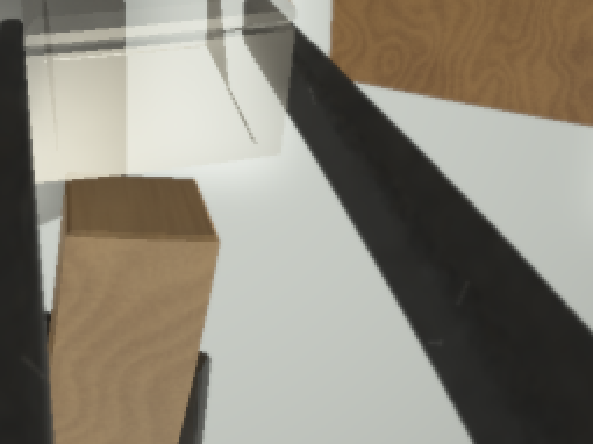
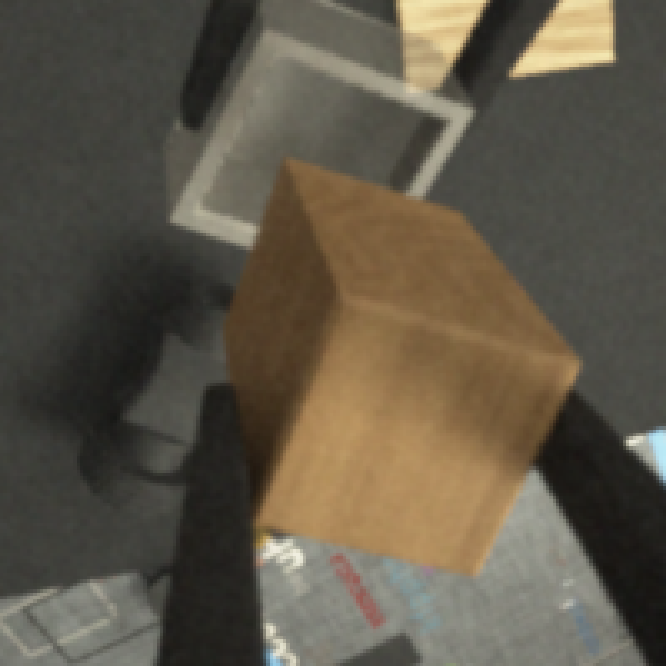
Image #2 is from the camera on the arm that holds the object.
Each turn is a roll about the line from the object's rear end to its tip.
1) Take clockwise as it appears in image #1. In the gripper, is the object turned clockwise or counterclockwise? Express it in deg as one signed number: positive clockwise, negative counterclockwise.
-22.6

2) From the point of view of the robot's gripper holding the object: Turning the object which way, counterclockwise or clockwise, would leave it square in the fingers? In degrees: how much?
Counterclockwise, 22.6 degrees

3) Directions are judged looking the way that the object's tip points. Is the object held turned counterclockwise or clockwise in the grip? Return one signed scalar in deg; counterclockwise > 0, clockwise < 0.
-22.6

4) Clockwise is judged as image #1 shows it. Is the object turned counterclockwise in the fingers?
Yes
